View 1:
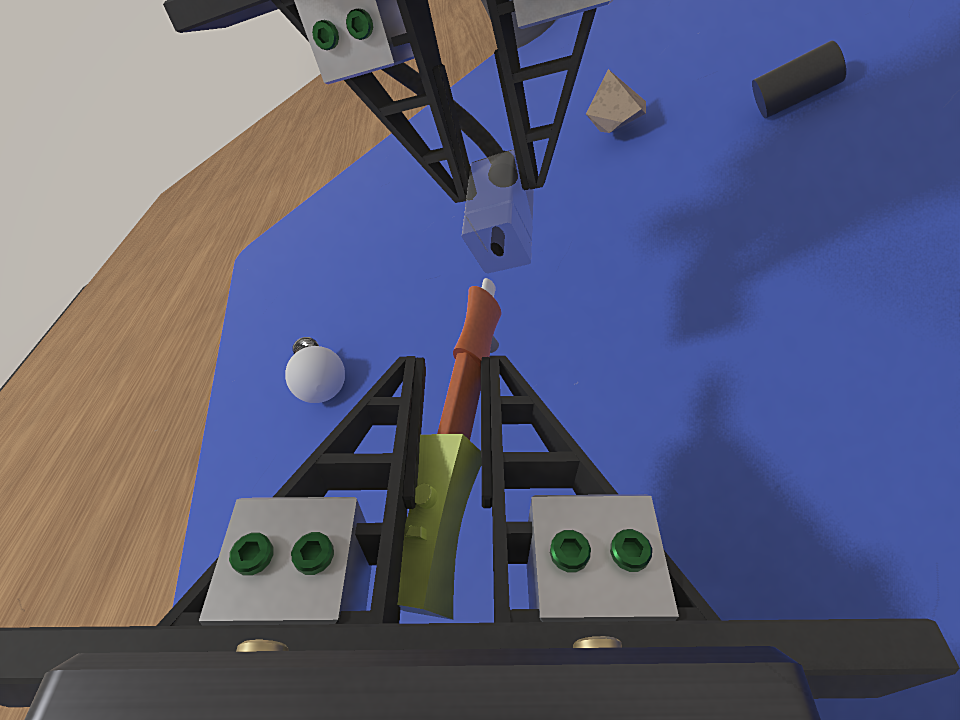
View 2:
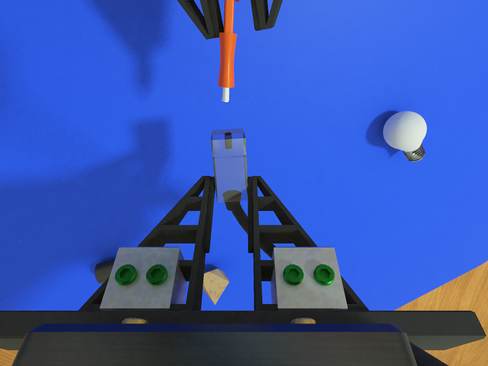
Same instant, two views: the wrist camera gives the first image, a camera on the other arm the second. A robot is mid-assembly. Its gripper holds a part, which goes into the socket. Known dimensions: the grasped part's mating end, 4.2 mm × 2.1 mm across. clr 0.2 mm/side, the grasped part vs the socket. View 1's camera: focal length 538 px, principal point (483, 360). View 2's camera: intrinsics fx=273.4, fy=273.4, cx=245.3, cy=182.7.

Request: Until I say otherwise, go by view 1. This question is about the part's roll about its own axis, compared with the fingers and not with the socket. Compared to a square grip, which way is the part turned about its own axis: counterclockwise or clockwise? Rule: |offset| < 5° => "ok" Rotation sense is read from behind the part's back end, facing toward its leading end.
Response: Counterclockwise

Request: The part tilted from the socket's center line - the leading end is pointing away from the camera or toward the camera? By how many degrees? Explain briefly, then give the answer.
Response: If it were straight, the part would be seen about 52° from end-on
It's seen about 53° from end-on
Its back end leans 53 - 52 = 1° away from the camera, so its leading end points toward the camera
Answer: Toward, 1°

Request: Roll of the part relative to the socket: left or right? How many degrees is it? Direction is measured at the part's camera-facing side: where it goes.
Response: Left, 2°

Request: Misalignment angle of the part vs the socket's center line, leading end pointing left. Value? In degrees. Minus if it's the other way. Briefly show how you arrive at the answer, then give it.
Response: Leading end at (489, 284)
50 mm back along its center line: (433, 523)
If it were straight, that would be at (468, 527)
The difference has a component of 35.1 px left
At about 6.15 px/mm, that's 35.1 / 6.15 = 5.7 mm
Its back end leans asin(5.7 / 50) = 7° that way, so its leading end points right
Answer: -7

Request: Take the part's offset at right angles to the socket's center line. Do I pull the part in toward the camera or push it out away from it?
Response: Push it out away from the camera, 2.1 mm.

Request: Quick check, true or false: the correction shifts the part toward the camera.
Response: False

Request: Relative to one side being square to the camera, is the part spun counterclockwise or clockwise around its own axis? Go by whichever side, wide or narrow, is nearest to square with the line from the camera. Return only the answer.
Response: Counterclockwise
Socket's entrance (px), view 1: (497, 249)
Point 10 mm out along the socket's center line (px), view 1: (494, 285)
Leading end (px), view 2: (225, 100)
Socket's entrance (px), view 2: (227, 133)
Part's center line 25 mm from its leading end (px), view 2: (228, 11)
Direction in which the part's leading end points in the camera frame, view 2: [-0.07, 0.89, 0.45]
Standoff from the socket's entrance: 11.6 mm
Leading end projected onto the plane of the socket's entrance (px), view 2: (228, 135)
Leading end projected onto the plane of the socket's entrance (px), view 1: (493, 242)

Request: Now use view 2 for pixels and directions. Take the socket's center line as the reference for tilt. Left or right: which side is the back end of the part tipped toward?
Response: Right
